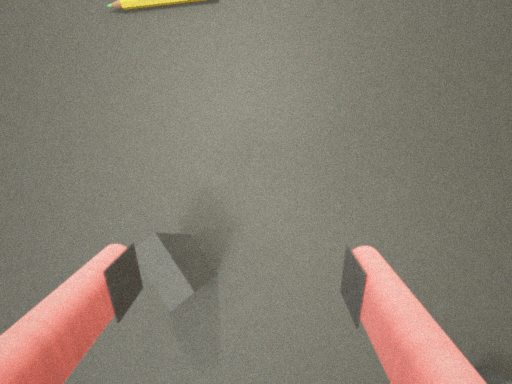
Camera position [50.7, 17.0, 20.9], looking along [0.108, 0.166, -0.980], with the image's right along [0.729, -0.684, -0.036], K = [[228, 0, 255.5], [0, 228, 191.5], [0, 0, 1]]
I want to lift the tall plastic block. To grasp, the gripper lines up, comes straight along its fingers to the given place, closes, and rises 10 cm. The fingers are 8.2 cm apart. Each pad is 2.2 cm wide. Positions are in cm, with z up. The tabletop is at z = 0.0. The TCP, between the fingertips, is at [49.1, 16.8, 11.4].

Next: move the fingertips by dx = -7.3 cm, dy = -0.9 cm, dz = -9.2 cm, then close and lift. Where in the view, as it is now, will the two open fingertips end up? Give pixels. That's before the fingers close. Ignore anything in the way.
[135, 328] and [242, 330]

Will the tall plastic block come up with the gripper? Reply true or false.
false

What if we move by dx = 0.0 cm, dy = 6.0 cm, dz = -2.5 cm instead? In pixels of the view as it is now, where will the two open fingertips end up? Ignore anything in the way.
[98, 177] and [244, 177]

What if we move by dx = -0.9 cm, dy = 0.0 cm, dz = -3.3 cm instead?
[157, 270] and [309, 272]

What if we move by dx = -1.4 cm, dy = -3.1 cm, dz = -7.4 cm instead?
[206, 300] and [325, 303]

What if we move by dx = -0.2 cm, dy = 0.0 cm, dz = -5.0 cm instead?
[179, 258] and [313, 259]

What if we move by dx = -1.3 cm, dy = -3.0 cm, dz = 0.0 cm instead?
[160, 349] and [380, 355]

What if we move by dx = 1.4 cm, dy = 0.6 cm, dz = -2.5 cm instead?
[177, 232] and [335, 233]

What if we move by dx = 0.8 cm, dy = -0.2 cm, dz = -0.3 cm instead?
[161, 255] and [358, 257]
